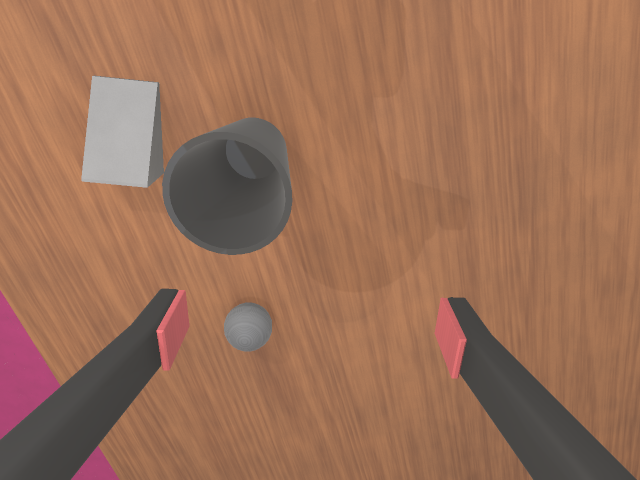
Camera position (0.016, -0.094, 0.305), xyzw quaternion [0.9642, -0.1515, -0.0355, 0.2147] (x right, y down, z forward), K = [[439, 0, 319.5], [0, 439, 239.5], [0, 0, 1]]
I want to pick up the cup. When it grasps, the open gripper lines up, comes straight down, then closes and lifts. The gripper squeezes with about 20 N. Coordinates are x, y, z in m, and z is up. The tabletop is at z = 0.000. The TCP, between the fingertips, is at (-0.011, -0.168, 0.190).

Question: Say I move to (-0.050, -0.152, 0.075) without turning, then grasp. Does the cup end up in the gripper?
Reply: Yes.

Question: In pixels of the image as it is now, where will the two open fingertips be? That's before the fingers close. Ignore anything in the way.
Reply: (168, 184) and (310, 188)

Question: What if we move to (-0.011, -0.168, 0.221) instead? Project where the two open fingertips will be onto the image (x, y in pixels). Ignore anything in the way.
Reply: (153, 378) and (466, 387)

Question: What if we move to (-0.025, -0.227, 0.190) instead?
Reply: (222, 444) and (432, 449)

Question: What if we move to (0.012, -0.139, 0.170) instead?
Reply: (232, 180) and (475, 188)

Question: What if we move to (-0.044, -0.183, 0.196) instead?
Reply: (109, 381) and (351, 388)

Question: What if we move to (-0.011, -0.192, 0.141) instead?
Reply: (243, 288) and (421, 294)

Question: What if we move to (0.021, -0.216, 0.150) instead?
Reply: (329, 326) and (510, 332)

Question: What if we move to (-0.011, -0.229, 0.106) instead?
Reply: (278, 309) and (422, 313)

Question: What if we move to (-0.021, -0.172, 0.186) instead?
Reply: (168, 318) and (406, 325)
